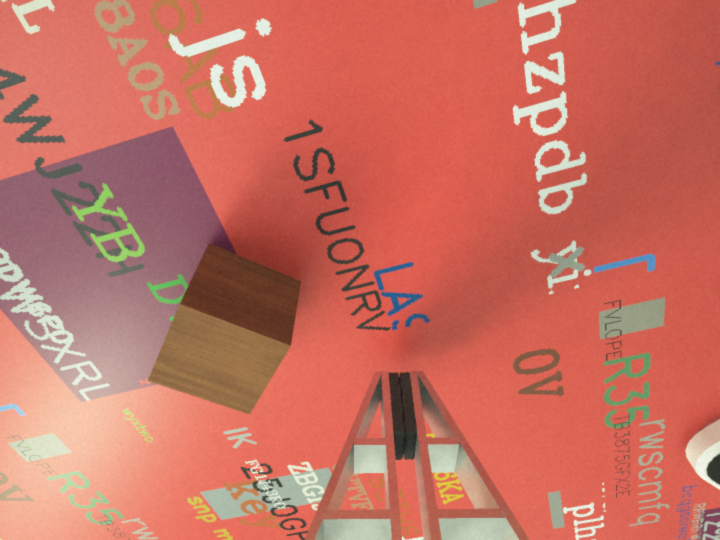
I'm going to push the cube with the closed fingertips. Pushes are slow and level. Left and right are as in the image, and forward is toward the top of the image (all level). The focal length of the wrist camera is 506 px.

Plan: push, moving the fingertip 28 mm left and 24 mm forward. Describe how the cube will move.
It slides, and turns counterclockwise by about 30° (seen from above).

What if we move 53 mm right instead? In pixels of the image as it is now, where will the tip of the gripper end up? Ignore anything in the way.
(621, 383)
